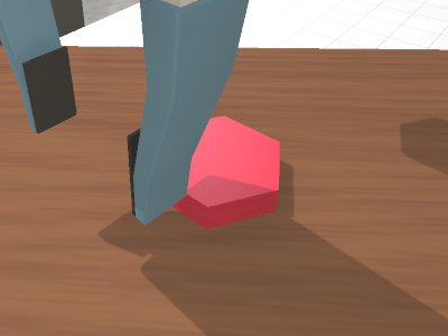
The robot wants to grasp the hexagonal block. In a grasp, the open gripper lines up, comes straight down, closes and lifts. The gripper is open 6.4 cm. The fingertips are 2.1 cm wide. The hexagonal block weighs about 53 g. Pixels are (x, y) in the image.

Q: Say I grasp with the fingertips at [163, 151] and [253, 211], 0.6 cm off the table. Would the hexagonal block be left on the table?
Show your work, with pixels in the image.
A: Way in: a finger hits the hexagonal block at [265, 193].
Answer: Yes.
